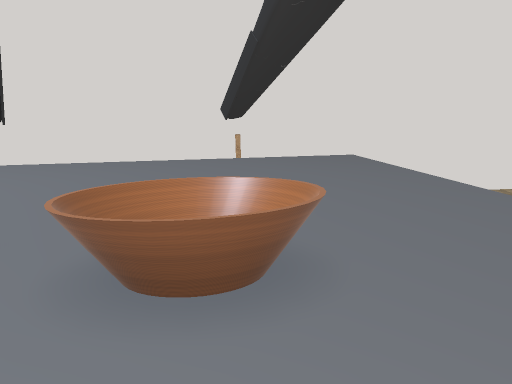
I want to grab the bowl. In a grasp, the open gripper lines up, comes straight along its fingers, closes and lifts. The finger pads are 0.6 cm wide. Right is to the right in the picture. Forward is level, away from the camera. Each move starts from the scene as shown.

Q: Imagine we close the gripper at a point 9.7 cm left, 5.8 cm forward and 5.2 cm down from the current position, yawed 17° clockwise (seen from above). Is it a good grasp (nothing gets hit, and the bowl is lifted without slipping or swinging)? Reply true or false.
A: false

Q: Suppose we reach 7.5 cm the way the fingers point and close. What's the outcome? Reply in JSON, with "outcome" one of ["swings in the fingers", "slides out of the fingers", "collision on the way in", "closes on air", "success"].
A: {"outcome": "swings in the fingers"}

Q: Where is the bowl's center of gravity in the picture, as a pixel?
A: (193, 238)

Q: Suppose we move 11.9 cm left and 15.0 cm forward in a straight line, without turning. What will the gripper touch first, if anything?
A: Nothing

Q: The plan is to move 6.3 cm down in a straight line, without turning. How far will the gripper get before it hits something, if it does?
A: All the way
